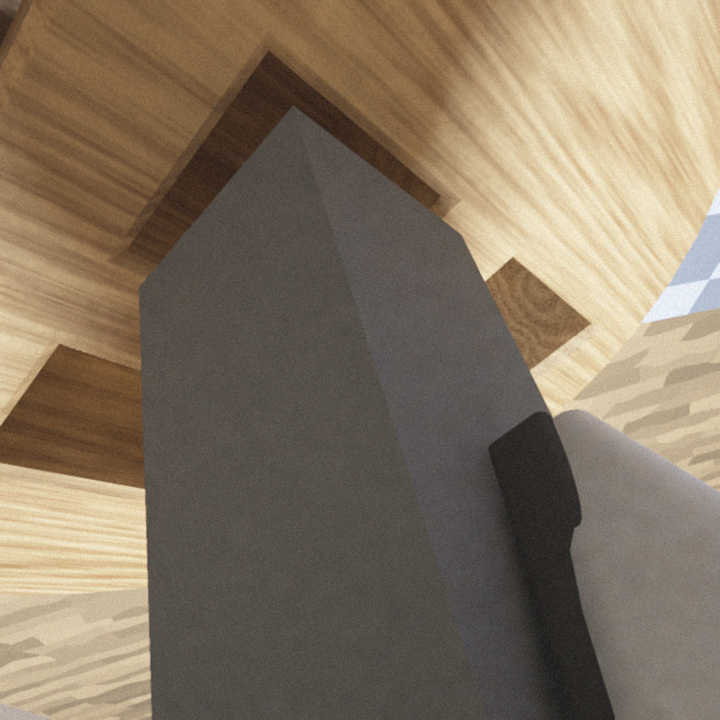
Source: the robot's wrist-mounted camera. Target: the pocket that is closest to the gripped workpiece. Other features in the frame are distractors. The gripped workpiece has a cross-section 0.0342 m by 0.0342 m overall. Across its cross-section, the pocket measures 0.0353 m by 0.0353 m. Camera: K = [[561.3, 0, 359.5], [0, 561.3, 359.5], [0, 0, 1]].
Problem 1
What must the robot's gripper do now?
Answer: Tilt the gripped workpiece's back end 3 degrees right and 6 degrees to the near side, pivoting on its leading end. Move the gripped workpiece 0.5 mm left and 1.2 mm to the near side. Then guide it straight in.
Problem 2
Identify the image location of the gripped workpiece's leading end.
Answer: (306, 258)
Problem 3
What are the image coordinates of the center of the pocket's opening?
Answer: (293, 229)
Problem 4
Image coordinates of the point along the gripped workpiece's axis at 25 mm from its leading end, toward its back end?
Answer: (344, 399)
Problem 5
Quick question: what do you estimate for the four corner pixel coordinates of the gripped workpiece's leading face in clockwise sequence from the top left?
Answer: (292, 104), (460, 233), (315, 353), (138, 286)
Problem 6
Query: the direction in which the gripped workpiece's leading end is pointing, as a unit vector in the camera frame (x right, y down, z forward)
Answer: [-0.24, -0.80, 0.55]
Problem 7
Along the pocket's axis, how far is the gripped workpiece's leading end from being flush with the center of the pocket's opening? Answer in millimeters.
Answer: 6.3 mm
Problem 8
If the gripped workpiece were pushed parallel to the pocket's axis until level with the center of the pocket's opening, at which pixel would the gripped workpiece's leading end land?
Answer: (298, 233)
